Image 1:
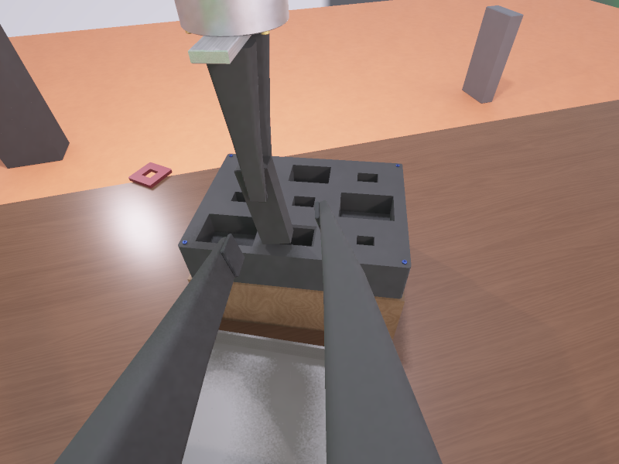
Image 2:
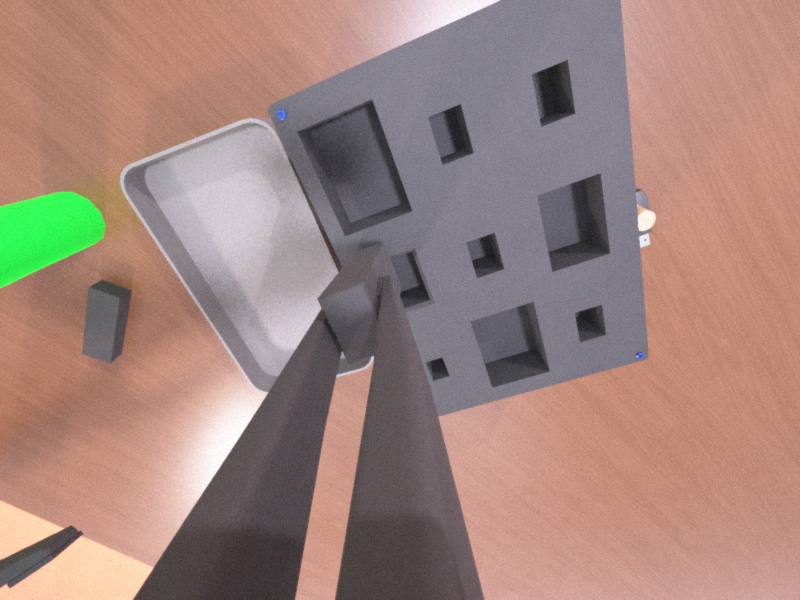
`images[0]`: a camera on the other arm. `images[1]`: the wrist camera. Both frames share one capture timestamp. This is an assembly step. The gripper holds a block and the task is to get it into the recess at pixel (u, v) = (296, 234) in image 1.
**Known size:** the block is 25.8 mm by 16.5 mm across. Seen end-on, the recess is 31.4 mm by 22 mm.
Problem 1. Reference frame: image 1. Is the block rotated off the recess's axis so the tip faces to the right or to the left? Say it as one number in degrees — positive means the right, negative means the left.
8.8
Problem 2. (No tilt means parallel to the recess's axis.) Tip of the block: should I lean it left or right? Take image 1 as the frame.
Left.
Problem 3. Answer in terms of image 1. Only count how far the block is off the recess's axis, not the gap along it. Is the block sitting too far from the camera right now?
No
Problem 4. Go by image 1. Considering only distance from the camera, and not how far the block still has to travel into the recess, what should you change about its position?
Move it farther from the camera
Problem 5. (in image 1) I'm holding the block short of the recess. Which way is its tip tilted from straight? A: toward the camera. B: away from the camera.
A
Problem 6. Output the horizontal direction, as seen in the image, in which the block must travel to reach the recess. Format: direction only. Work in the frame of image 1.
right
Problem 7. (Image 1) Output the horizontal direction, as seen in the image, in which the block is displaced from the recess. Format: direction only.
left
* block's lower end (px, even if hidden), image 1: (278, 237)
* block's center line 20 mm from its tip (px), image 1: (272, 221)
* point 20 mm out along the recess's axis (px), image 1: (294, 218)
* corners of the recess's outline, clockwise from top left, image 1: (281, 225), (314, 227), (311, 245), (276, 242)
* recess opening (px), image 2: (402, 284)
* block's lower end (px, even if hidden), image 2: (378, 269)
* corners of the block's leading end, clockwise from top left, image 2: (356, 253), (382, 242), (399, 285), (374, 294)
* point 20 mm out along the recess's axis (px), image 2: (403, 300)
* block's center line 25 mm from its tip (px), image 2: (373, 281)
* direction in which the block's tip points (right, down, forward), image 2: [0.04, -0.31, 0.95]
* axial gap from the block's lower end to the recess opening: 0.34 cm
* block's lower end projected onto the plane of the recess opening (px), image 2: (378, 266)
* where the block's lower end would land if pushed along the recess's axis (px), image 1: (278, 240)
